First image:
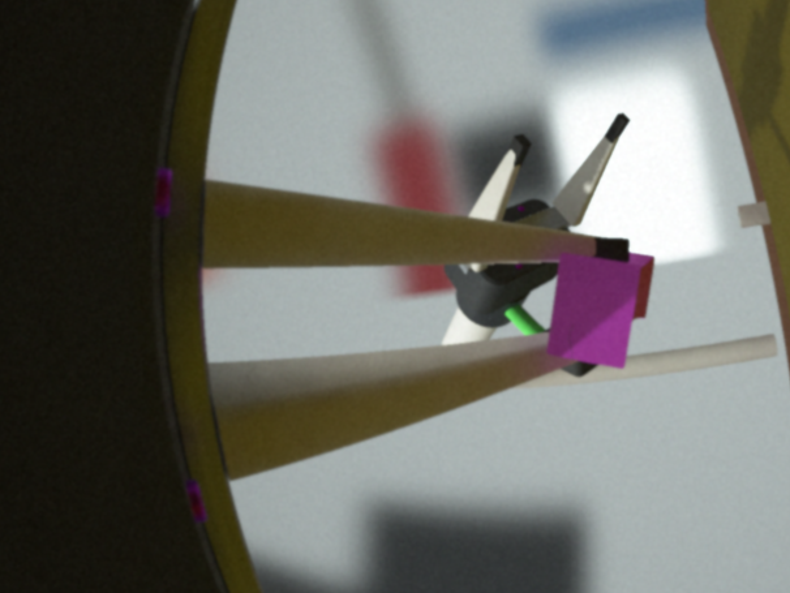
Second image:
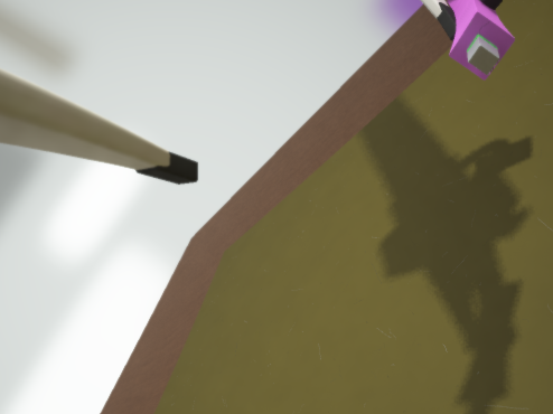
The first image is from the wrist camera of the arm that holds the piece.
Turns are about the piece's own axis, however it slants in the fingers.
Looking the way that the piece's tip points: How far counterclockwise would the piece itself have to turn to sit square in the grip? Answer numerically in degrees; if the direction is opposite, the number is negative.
7.3

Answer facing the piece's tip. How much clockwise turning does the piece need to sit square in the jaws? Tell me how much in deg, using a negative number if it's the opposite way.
7.3
